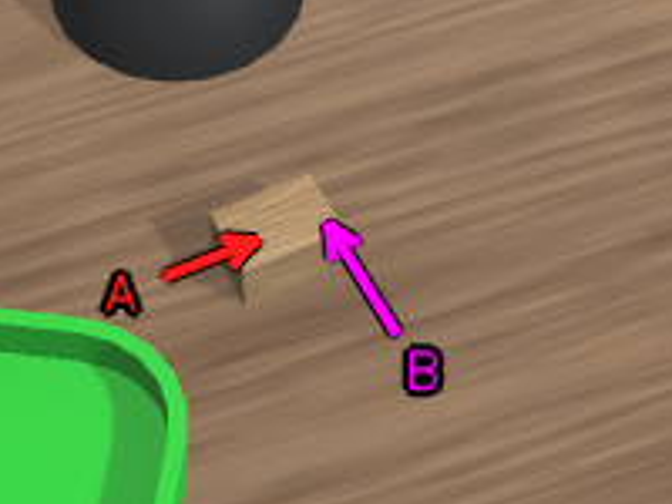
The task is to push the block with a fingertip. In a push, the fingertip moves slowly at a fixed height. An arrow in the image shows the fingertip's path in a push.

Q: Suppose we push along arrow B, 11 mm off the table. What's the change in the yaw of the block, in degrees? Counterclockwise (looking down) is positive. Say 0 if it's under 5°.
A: 45
